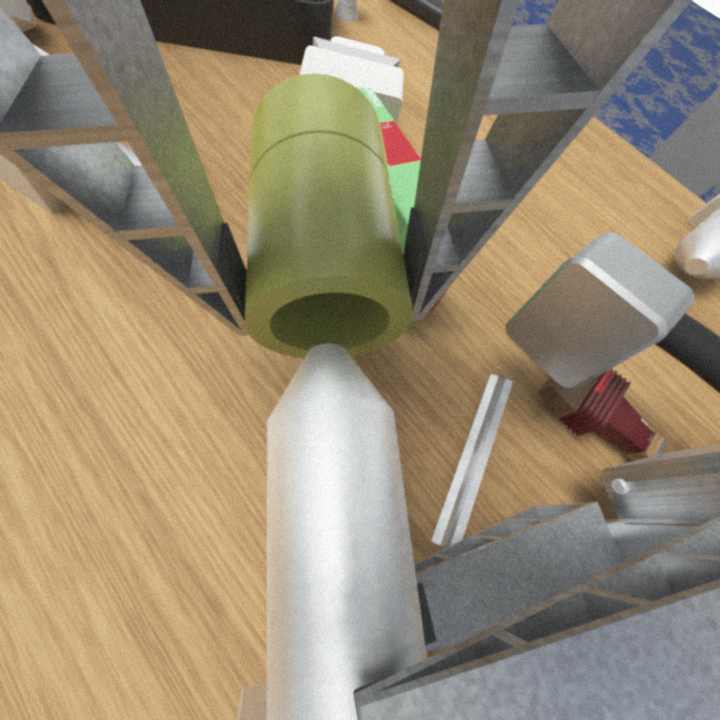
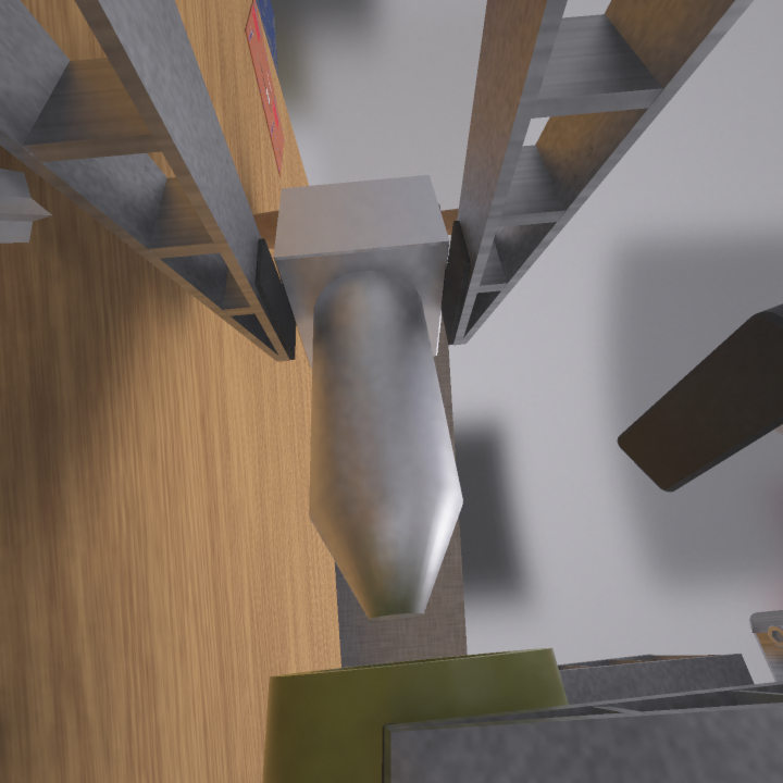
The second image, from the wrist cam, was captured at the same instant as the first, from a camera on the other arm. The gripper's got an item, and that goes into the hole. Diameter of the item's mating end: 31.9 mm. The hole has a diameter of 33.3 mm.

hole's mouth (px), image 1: (330, 326)
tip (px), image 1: (326, 351)
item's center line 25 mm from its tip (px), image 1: (333, 442)
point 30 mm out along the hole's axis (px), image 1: (338, 433)
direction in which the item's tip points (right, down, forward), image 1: [-0.09, -0.92, 0.37]
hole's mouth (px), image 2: (410, 661)
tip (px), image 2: (396, 616)
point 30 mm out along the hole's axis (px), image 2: (393, 491)
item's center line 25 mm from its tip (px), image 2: (384, 485)
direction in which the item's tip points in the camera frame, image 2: [0.09, 0.83, -0.56]
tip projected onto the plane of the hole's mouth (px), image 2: (400, 662)
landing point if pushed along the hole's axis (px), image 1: (325, 329)
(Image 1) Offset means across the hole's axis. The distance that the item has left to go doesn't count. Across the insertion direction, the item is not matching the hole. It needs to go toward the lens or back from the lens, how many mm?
Toward the lens, 2 mm.
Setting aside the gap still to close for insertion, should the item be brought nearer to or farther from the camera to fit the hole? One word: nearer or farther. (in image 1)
nearer
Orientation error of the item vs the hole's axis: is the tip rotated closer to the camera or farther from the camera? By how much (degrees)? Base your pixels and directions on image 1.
0°
